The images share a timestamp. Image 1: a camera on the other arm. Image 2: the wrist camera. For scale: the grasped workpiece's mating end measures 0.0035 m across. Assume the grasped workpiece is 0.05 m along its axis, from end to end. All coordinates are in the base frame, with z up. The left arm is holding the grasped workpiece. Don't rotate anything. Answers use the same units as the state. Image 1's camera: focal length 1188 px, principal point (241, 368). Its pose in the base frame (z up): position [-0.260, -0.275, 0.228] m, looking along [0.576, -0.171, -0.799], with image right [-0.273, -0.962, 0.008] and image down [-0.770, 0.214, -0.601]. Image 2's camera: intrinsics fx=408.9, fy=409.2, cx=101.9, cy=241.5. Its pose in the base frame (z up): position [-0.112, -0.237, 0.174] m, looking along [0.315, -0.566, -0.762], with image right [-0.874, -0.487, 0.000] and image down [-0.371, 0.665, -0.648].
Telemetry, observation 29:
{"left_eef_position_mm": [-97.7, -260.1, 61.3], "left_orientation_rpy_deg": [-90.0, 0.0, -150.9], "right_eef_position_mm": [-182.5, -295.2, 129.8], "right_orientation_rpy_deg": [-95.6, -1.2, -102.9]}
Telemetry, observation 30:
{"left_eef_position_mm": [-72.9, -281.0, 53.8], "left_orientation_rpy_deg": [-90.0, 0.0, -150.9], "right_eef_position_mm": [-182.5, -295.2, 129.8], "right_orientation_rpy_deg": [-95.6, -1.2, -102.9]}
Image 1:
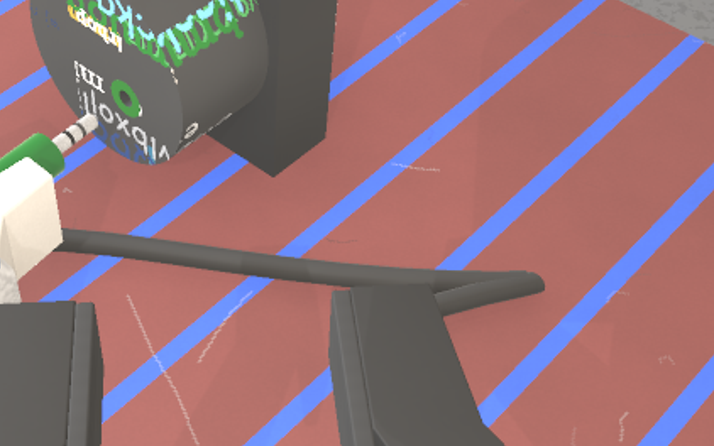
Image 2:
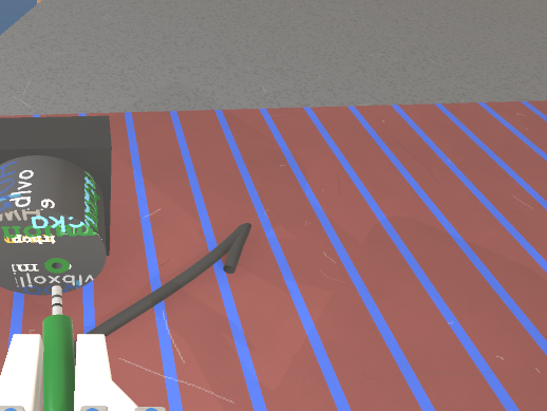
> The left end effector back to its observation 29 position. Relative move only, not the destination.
[-24.8, 20.9, 7.5]
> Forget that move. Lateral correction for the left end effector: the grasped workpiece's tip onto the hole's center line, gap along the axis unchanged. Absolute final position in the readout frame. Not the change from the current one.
[-72.8, -281.0, 53.6]
